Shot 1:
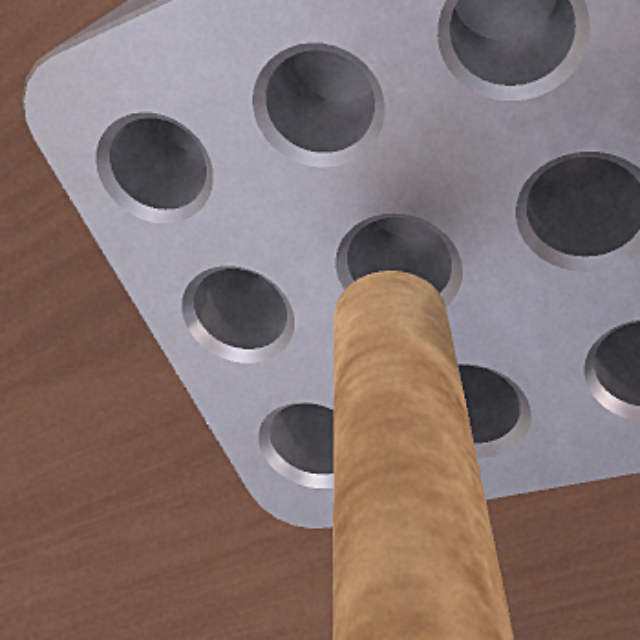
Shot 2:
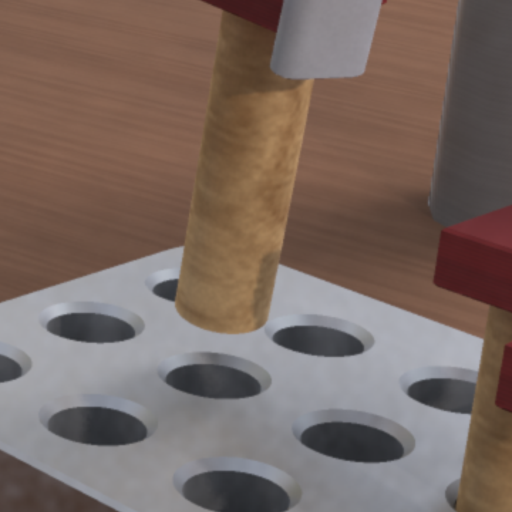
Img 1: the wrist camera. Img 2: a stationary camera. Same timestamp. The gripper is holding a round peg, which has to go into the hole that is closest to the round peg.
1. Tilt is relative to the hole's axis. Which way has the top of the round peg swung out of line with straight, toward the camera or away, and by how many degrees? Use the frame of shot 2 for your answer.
Toward the camera, 8.1°
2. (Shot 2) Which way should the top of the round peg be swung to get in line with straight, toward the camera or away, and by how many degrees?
Away from the camera, 8.1°
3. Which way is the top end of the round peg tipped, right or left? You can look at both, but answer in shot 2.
It's tipped right.
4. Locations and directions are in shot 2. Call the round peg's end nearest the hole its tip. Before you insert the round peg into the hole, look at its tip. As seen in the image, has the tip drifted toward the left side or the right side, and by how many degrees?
The left side, 3.2 degrees
